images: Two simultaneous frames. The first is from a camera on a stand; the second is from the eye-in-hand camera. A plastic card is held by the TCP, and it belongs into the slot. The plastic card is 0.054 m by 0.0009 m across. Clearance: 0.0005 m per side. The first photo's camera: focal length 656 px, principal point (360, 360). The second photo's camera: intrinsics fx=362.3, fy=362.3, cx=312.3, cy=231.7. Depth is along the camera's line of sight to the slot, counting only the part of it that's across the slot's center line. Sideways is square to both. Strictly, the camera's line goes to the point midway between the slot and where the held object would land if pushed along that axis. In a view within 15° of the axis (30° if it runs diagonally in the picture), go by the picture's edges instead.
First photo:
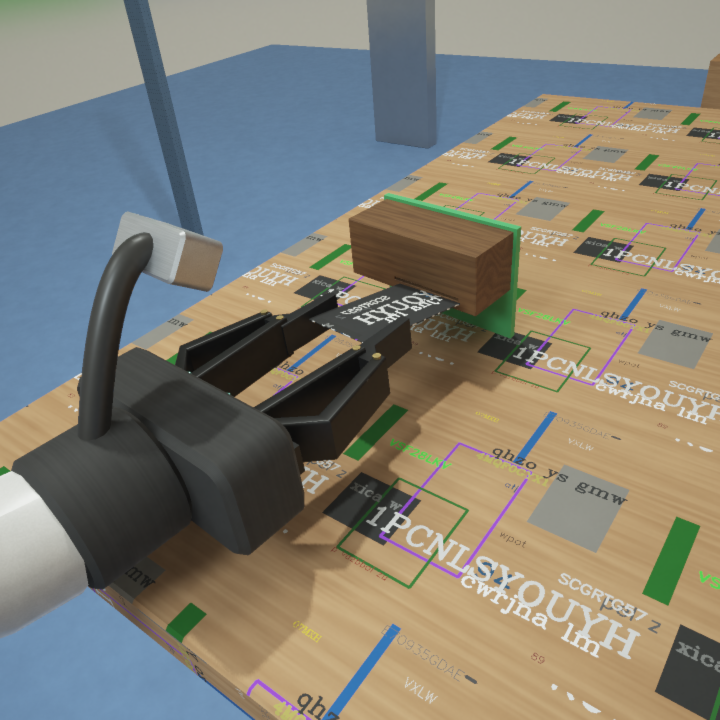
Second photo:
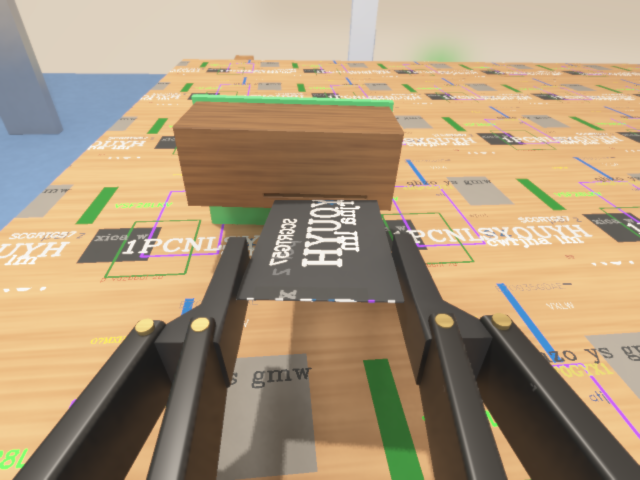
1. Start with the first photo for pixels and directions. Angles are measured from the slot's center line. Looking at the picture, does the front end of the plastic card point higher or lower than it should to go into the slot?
lower

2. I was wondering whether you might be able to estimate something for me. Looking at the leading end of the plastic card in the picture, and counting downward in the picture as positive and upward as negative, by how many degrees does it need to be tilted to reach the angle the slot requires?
-8°

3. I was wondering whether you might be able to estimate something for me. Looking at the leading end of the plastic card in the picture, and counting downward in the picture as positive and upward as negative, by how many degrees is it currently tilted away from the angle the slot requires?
+8°

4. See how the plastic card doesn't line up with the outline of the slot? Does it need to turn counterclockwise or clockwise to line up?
clockwise

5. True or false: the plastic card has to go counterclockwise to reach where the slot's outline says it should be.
False.

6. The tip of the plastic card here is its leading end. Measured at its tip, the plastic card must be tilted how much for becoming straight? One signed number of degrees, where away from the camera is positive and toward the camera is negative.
-3°

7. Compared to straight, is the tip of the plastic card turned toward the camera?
No

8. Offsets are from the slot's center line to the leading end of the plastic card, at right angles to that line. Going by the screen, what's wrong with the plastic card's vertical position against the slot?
It's low

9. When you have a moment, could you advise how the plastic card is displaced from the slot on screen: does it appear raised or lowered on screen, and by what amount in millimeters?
Lowered, 4.3 mm

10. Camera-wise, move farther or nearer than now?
Farther
